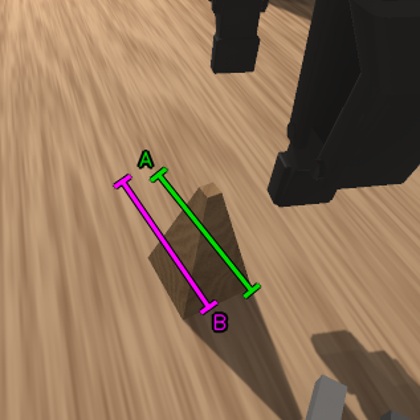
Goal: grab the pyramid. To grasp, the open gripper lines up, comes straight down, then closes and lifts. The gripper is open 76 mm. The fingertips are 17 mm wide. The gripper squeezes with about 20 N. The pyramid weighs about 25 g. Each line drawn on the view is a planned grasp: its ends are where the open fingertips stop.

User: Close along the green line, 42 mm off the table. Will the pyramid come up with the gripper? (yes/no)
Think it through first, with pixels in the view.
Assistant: Open fingertips: [158, 174] and [251, 290]
Way in: clear.
The fingers overlap it by 20 mm from their tips.
Width at the pads: 17 mm
Once gripped, the pads press on it about 15° from head-on.
Weight: about 25 g
Center of mass: [201, 252], 3 mm horizontally from the middle of where it's gripped
The pads can hold that.
Answer: yes
